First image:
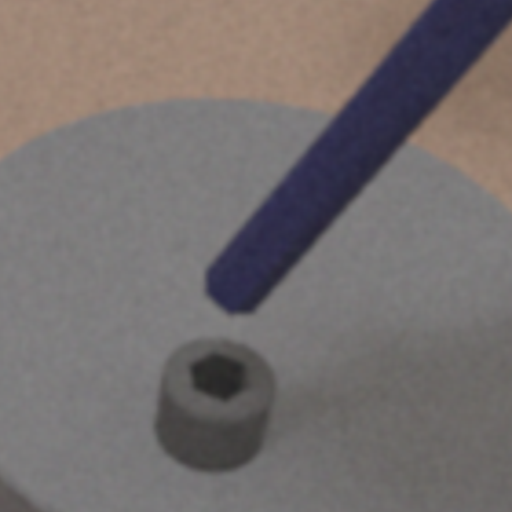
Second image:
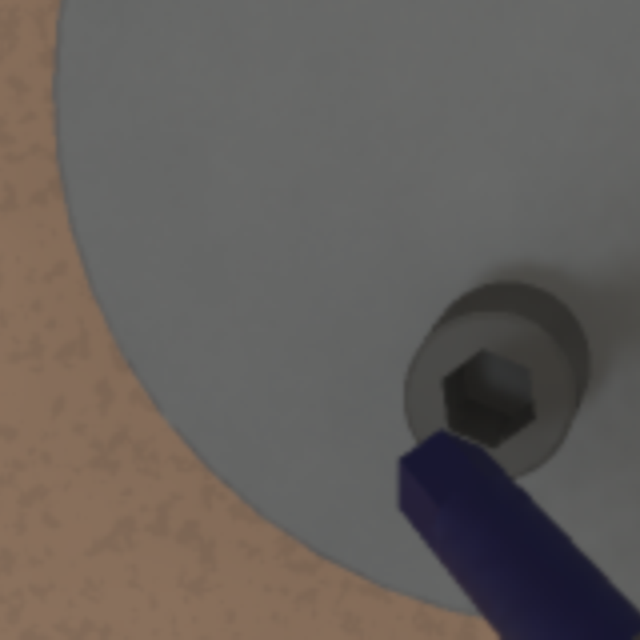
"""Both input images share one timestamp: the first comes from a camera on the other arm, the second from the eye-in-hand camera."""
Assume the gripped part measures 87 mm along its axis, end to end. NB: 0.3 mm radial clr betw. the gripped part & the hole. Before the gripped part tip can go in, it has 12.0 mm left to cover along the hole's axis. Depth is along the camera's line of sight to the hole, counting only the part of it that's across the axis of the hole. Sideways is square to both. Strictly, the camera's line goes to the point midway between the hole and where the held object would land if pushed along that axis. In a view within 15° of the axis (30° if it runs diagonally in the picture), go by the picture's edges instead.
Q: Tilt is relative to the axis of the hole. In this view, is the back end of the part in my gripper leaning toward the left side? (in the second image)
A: No

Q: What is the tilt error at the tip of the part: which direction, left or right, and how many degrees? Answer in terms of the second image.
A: Left, 21°

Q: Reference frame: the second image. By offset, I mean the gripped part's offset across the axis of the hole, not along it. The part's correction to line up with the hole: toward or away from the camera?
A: Toward

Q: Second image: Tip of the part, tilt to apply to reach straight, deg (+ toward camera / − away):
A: 13°

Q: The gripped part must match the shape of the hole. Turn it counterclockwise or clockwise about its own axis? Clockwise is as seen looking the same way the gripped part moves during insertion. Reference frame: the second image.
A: Counterclockwise
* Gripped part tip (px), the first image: (226, 295)
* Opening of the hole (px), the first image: (219, 376)
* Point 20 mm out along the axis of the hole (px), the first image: (249, 221)
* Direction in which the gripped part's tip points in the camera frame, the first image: [-0.47, 0.58, 0.67]
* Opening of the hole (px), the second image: (488, 399)
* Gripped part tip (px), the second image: (439, 476)
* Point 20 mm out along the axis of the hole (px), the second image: (430, 504)
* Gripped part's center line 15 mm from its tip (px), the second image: (510, 558)
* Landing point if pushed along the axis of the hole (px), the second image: (473, 415)
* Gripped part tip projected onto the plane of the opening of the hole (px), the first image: (210, 383)
